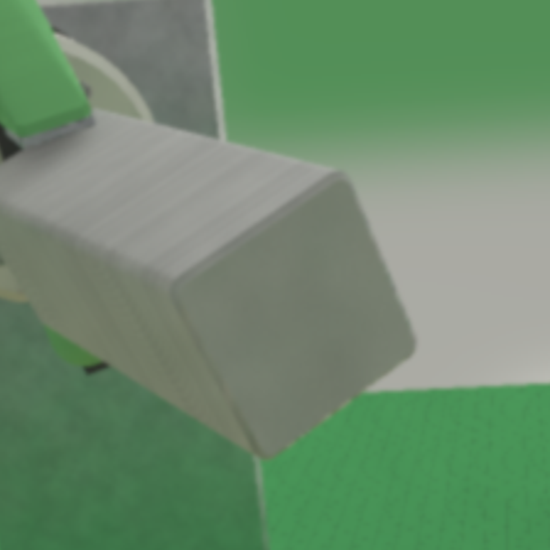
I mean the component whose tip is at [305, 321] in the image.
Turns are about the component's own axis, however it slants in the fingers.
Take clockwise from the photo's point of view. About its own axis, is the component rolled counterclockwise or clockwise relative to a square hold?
counterclockwise

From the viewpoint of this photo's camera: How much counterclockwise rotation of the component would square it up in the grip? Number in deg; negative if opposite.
-10.6
